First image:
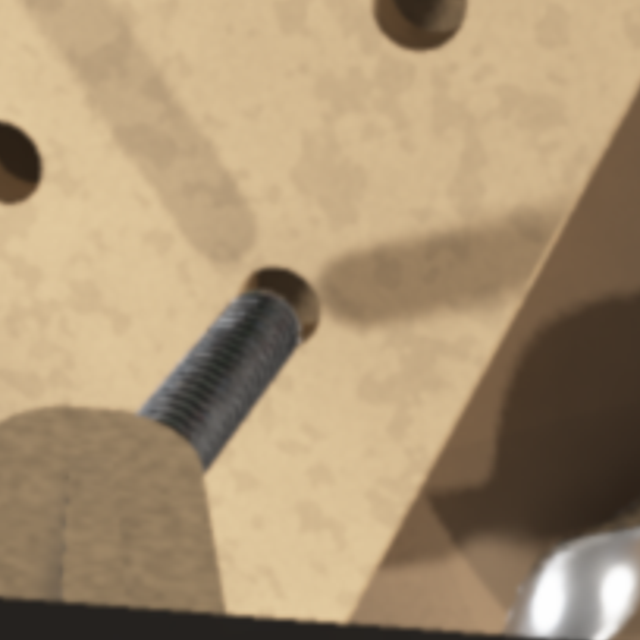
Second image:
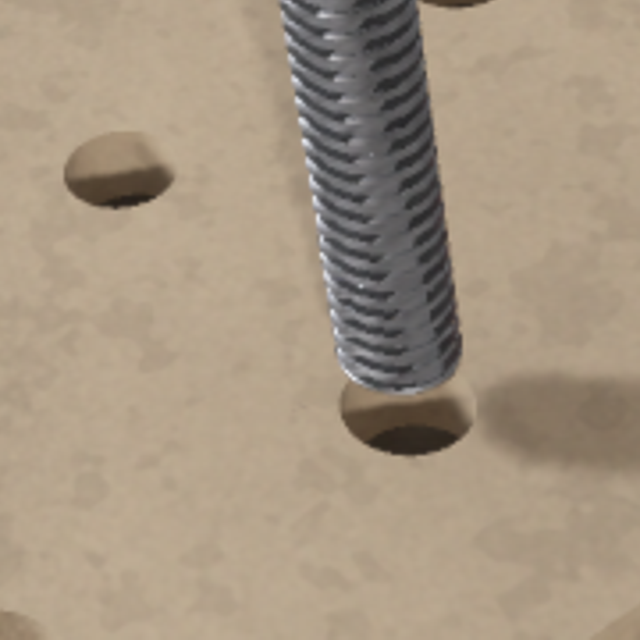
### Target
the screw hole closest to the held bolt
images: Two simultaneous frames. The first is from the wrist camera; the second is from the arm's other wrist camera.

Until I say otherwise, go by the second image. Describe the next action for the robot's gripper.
It's lined up and straight, so push it straight in.
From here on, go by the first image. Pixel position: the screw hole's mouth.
(278,308)
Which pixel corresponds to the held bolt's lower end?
(263,326)
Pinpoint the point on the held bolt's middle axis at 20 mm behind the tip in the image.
(192,416)
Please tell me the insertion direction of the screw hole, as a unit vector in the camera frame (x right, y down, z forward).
[0.37, -0.48, 0.80]
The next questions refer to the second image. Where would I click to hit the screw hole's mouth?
(407,405)
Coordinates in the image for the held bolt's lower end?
(399,354)
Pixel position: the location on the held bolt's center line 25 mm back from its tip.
(356,54)
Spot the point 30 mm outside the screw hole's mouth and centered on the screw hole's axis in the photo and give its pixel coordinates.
(356,48)
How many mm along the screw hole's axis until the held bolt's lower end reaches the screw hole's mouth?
4.6 mm
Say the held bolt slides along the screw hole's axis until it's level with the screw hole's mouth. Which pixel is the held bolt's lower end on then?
(406,405)
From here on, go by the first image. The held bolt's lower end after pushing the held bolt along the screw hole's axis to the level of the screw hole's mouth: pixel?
(277,308)
